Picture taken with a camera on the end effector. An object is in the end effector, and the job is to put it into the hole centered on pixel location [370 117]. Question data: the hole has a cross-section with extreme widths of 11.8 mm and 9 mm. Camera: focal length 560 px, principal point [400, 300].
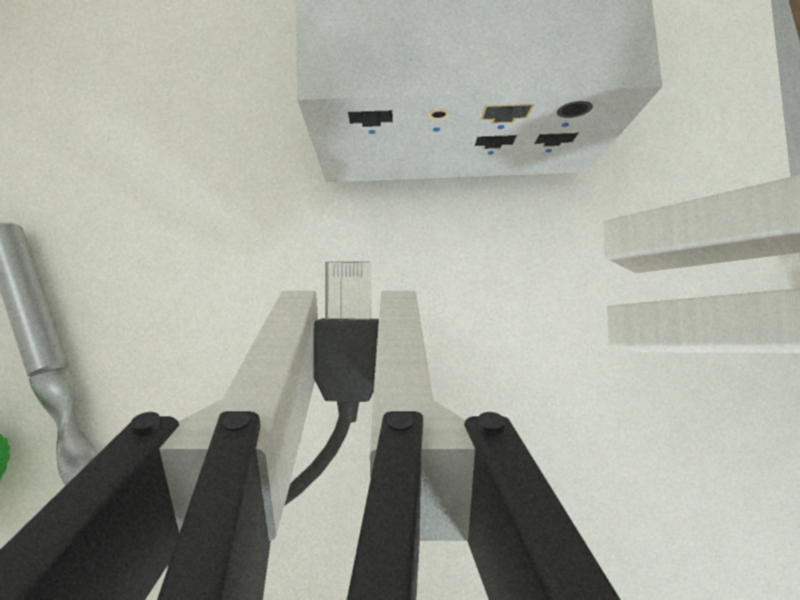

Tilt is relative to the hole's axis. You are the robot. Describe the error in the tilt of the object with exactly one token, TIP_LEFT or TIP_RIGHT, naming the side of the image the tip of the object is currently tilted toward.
TIP_RIGHT
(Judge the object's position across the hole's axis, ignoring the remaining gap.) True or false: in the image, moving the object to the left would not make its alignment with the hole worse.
False
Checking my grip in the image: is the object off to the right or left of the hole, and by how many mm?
Left, 6.9 mm
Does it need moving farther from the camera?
No.
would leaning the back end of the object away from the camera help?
no
